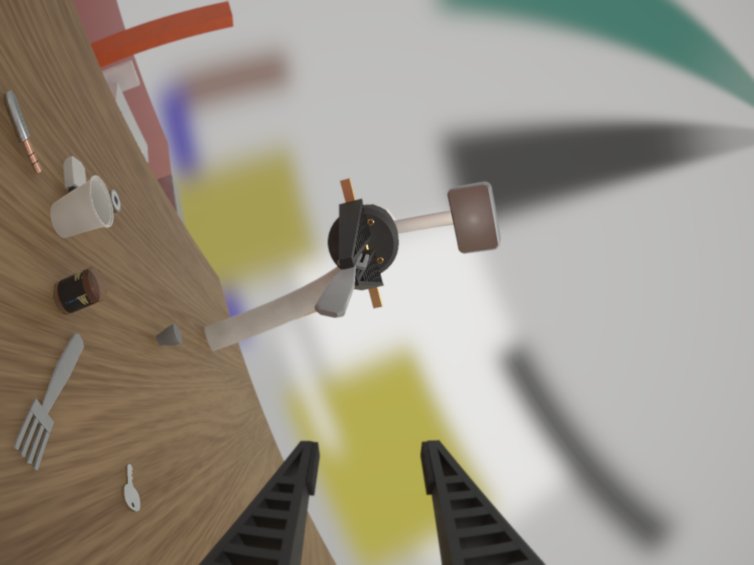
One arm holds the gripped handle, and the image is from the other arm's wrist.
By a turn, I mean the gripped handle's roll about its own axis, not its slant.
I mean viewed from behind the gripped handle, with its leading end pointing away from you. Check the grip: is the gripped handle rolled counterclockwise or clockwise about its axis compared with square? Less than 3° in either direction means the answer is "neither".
counterclockwise
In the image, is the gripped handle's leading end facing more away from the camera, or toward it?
toward
